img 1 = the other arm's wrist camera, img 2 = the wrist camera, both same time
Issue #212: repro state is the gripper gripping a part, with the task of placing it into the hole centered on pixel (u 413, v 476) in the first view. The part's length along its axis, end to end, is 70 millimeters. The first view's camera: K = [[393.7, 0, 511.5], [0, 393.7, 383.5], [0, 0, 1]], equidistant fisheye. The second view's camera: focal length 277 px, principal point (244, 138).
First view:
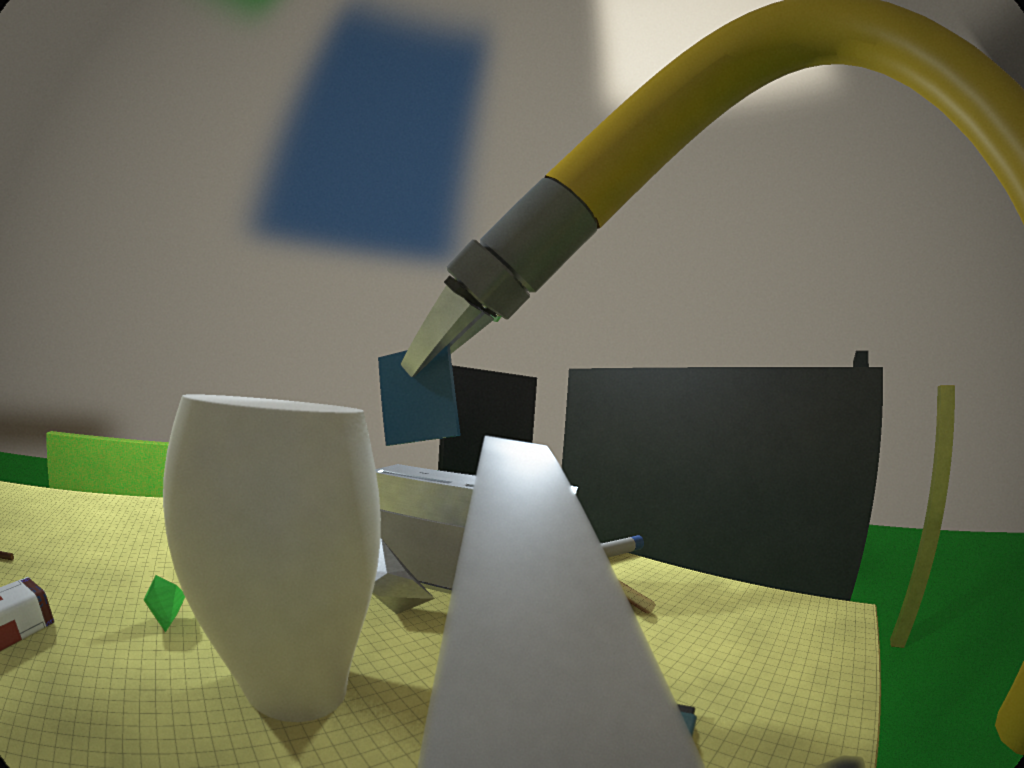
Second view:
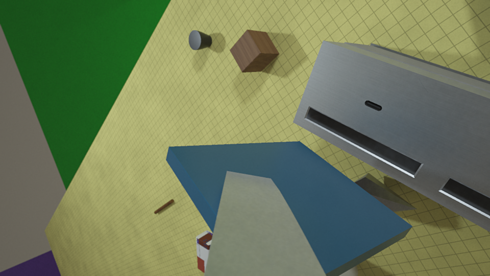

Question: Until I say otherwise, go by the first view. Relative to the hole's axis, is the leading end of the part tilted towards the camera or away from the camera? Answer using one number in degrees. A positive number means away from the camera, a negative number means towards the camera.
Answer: -10
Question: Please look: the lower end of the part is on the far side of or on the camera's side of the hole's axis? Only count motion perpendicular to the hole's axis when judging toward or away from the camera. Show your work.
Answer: The first view: leading end at (421, 441), hole at (413, 476)
The second view: leading end at (344, 181), hole at (356, 138)
Let g be the gap along the axis, d the offset away from the first view's camera, and s the offset to the right in the first view
s ≈ 4.6 mm
In the first view it looks 26.8 mm out along the axis: 0.98 g + 0.2 d = 26.8
In the second view it looks 13.4 mm across the axis (down is positive): -0.84 d + 0.54 s = 13.4
Solving: g = 30.0 mm, d = -13.0 mm
So: Camera's side
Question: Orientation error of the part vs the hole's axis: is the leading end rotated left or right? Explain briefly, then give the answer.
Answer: Leading end at (421, 441)
30 mm back along its center line: (417, 401)
If it were straight, that would be at (424, 400)
The difference has a component of 7.2 px left
At about 1.33 px/mm, that's 7.2 / 1.33 = 5.4 mm
Its back end leans asin(5.4 / 30) = 10° that way, so its leading end points right
So: Right
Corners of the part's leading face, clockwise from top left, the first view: (385, 445), (457, 435), (460, 435), (389, 445)
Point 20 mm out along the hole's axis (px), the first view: (415, 451)
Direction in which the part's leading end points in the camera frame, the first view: [0.14, 0.97, -0.18]
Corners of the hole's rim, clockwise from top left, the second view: (309, 107), (421, 164), (413, 175), (305, 118)
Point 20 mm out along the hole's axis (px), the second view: (341, 147)
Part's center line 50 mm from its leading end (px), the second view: (259, 199)
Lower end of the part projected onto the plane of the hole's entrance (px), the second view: (366, 163)
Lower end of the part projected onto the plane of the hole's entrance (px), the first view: (419, 480)
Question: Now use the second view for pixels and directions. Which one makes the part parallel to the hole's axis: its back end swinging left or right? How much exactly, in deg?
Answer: Right, 12 deg
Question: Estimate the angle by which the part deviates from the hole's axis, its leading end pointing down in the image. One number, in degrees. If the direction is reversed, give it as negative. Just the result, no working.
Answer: 9
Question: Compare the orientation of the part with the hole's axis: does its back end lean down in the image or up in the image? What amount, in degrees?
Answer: Up, 9 deg
